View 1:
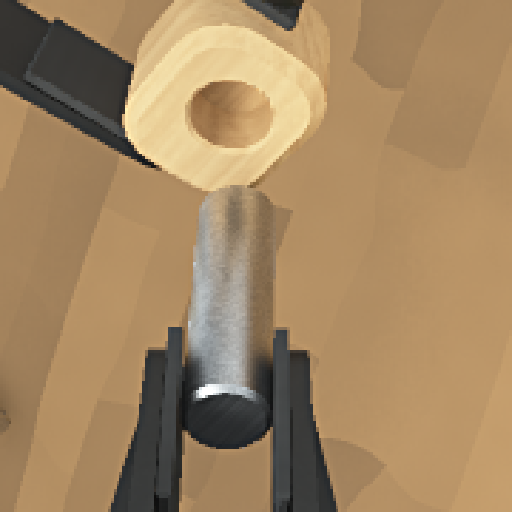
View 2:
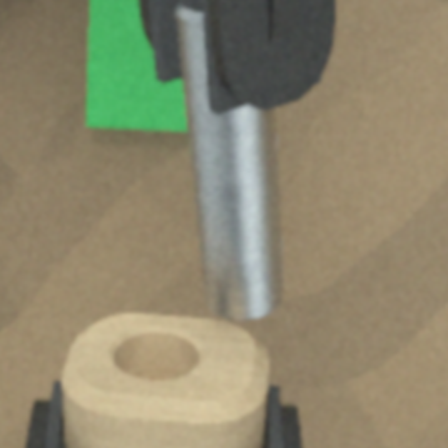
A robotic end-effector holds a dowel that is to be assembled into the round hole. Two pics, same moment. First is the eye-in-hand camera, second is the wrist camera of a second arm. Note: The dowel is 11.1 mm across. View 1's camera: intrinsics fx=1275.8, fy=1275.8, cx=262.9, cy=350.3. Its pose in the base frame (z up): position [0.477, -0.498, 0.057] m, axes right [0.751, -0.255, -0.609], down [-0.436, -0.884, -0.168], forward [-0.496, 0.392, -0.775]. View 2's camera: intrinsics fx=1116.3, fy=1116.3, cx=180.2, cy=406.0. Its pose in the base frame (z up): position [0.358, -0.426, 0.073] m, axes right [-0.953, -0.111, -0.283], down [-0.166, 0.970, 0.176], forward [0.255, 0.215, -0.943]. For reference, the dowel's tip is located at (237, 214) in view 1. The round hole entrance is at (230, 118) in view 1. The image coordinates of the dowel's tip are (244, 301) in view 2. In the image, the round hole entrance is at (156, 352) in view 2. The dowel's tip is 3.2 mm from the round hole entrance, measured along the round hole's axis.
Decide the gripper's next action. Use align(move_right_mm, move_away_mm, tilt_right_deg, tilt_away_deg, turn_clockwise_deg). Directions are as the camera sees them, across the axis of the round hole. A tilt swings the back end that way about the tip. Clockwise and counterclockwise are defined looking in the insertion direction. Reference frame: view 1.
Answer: align(-2.6, -14.5, -2, 7, 0)
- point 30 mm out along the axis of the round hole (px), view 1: (209, 273)
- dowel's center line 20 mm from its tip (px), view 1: (232, 303)
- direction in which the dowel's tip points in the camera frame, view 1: [0.02, -0.67, 0.74]
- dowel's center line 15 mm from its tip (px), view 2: (237, 206)
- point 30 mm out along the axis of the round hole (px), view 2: (160, 145)
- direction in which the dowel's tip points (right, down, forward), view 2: [0.10, 0.78, 0.62]
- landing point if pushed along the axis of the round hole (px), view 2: (243, 320)
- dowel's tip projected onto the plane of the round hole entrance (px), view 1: (239, 199)
